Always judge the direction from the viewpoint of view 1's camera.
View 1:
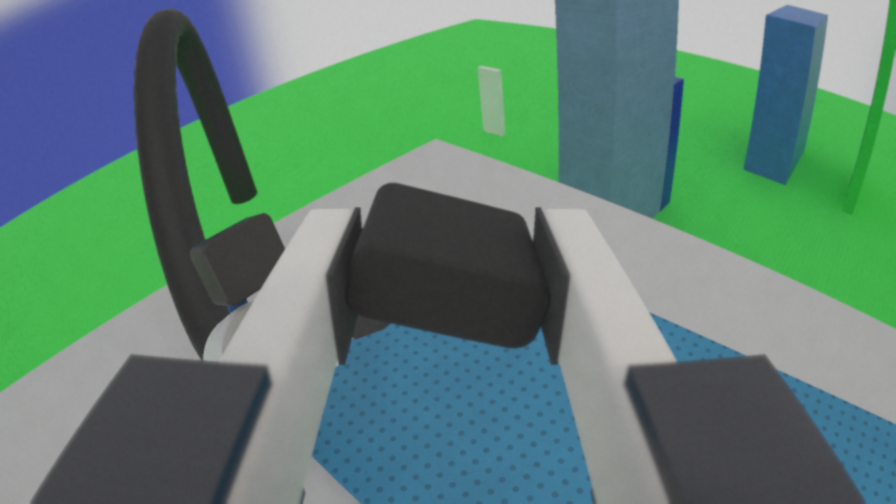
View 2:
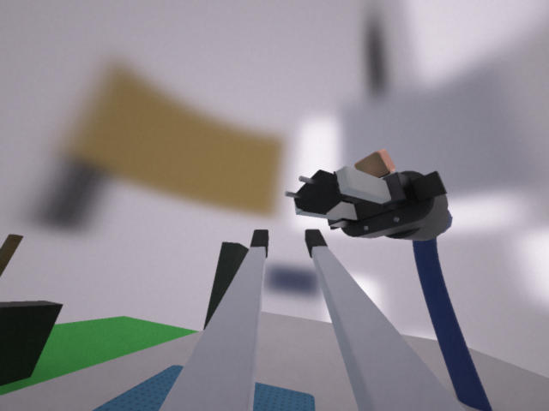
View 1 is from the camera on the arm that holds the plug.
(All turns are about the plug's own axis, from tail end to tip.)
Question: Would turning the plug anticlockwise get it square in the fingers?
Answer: Yes
